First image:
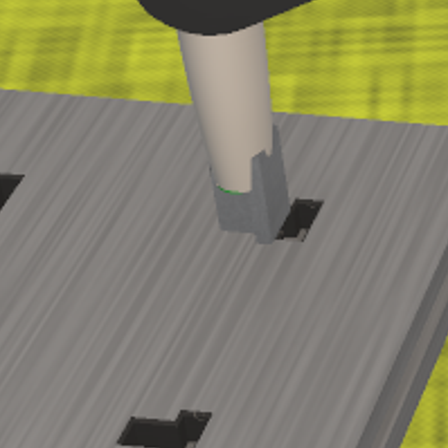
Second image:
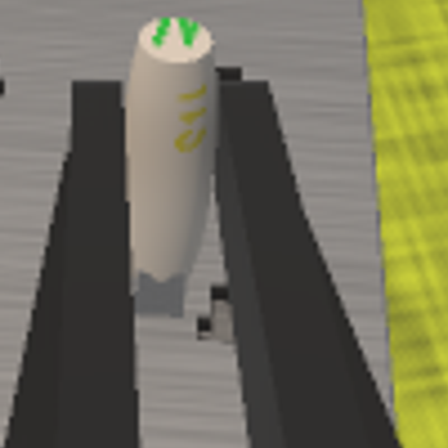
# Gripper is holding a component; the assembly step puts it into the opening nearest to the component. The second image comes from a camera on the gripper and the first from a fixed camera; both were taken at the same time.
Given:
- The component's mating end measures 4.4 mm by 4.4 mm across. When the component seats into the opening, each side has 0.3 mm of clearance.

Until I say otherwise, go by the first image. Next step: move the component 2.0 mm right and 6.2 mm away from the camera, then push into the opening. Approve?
Yes. It's already straight, so go ahead.

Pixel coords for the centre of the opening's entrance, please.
[279, 218]

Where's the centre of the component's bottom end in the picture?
[253, 226]

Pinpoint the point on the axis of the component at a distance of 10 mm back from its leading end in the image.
[235, 115]

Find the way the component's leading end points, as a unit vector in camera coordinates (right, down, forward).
[-0.02, 0.80, 0.60]

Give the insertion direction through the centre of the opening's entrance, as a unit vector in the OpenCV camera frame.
[-0.02, 0.80, 0.60]

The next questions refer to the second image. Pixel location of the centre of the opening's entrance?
[227, 313]

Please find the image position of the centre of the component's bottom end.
[159, 294]

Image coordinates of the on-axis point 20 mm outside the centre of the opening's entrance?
[241, 201]

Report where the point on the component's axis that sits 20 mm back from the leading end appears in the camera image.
[166, 178]

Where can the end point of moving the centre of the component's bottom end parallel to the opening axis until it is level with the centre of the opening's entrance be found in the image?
[158, 314]

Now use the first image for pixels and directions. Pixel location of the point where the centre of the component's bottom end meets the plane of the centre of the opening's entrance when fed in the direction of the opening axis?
[260, 267]
